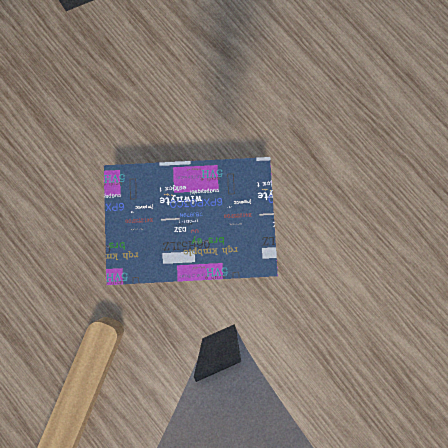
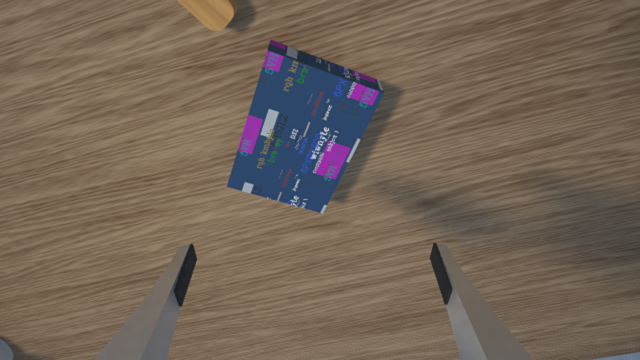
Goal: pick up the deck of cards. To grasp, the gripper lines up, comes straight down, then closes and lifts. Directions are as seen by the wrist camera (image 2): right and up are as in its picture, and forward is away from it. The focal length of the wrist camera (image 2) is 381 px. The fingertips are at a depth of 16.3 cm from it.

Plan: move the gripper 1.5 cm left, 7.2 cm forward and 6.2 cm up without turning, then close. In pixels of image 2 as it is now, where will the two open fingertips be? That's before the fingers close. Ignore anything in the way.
[210, 128] and [373, 128]

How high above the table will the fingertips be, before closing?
1.1 cm

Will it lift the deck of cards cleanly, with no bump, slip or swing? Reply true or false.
true

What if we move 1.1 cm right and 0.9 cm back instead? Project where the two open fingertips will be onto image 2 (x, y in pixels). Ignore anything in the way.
[215, 255] and [464, 254]

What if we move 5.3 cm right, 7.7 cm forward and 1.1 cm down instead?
[320, 245] and [480, 244]

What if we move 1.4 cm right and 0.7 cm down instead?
[229, 266] and [464, 265]

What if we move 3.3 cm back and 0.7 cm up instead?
[163, 248] and [459, 247]
